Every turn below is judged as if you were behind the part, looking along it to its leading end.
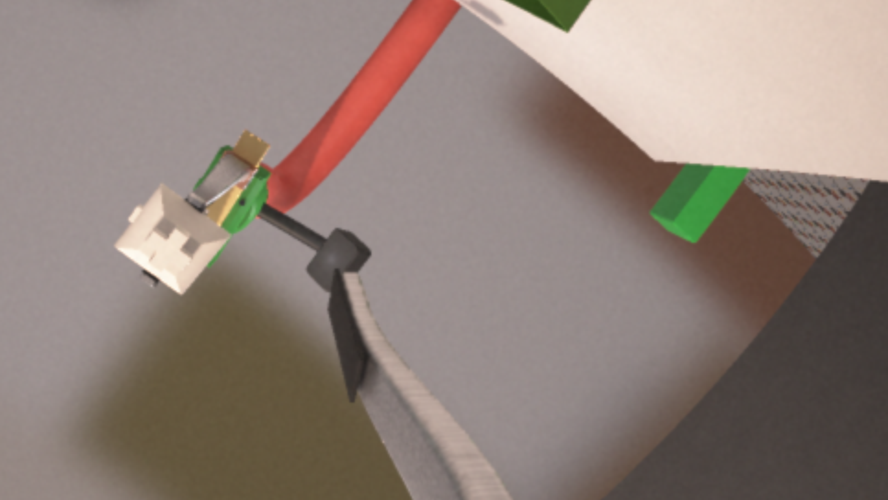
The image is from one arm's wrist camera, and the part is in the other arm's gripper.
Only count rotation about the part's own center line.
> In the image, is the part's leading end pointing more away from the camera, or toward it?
Toward

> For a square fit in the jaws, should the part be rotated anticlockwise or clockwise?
Clockwise
